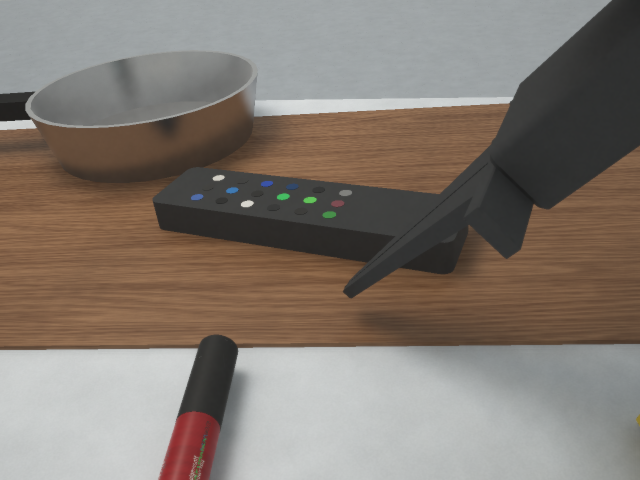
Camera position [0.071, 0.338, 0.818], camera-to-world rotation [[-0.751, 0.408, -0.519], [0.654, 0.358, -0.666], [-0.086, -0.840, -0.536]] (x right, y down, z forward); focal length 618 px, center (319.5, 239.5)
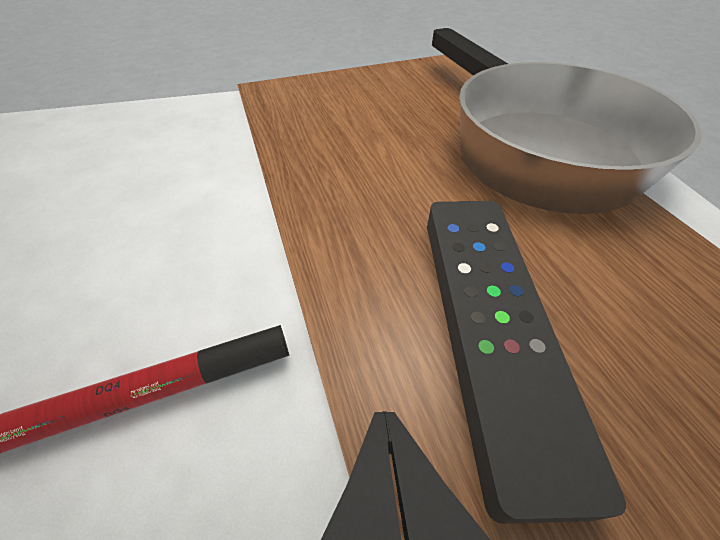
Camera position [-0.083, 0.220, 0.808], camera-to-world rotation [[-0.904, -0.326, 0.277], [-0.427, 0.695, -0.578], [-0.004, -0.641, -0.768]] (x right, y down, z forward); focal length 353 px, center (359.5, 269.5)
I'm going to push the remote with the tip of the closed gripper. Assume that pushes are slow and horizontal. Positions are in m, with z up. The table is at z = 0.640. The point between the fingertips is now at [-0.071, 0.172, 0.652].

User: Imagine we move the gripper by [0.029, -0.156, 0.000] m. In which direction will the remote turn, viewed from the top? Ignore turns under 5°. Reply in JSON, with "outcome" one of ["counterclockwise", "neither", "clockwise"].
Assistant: {"outcome": "neither"}

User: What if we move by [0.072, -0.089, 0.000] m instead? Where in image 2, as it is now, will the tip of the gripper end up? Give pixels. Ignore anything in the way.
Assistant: [333, 234]

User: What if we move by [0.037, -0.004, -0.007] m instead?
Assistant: [315, 379]
